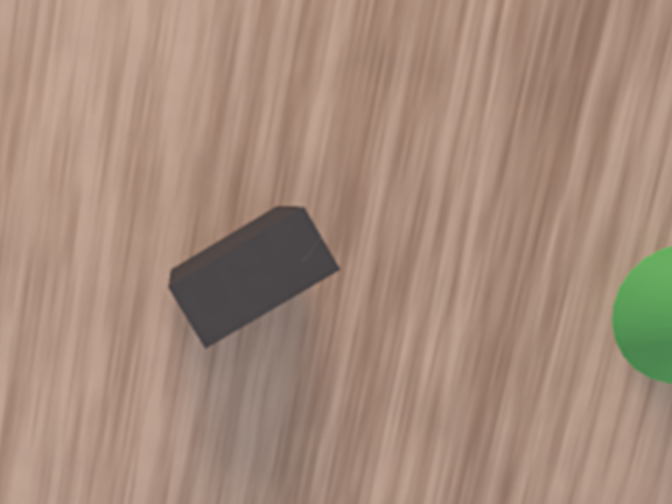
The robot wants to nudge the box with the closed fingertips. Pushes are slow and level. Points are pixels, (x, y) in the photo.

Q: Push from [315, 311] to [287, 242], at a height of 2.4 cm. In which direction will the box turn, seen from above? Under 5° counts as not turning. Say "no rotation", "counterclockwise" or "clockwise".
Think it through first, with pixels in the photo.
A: In the photo, it goes mostly up.
The center of mass is at [245, 269]. Projected to the push's height, it's at [242, 266].
The push's line passes right of the center of mass.
Pushing up, right of the center of mass, turns it counterclockwise.
Answer: counterclockwise
